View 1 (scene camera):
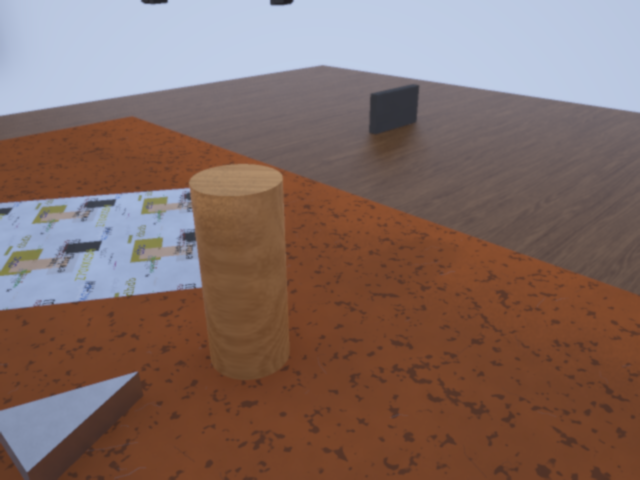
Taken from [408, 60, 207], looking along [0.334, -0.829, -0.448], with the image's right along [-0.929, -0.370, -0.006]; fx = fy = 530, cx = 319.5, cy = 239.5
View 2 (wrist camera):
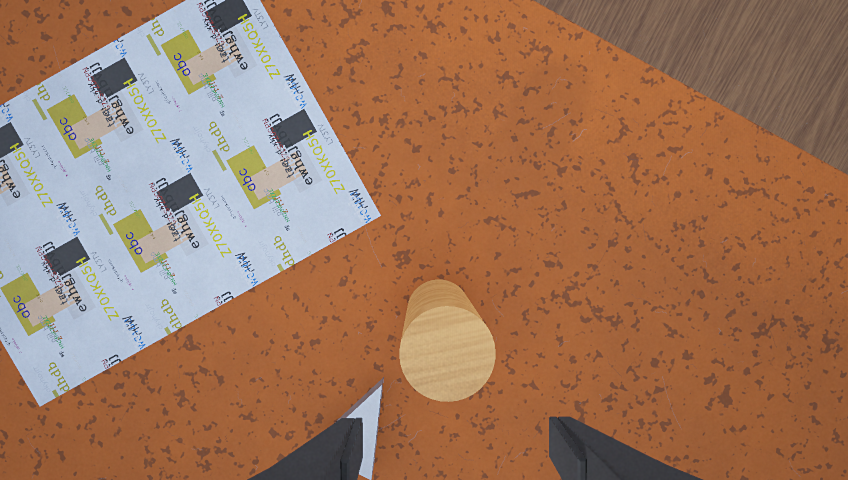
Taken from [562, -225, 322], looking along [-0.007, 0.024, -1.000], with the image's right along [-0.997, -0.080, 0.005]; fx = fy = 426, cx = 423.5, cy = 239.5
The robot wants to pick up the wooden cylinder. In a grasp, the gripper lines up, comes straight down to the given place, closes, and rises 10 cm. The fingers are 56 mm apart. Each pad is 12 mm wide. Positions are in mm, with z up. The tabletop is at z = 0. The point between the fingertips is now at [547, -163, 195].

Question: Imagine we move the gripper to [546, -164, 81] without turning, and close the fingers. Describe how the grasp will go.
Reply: It's held firmly, and lifts cleanly.

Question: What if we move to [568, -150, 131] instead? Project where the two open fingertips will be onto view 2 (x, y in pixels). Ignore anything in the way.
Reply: [333, 394] and [457, 393]

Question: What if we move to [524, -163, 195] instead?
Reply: [437, 443] and [622, 442]

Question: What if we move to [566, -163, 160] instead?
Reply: [325, 389] and [471, 388]

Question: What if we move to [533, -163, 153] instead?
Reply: [411, 388] and [551, 388]
